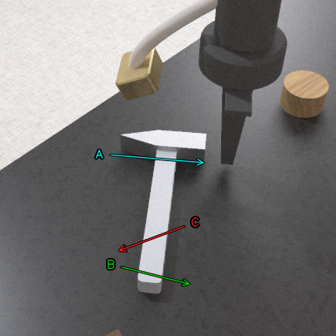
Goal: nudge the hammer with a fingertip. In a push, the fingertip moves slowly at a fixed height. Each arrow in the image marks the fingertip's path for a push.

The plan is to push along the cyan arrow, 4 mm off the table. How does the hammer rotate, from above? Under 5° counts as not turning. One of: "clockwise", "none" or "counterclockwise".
counterclockwise
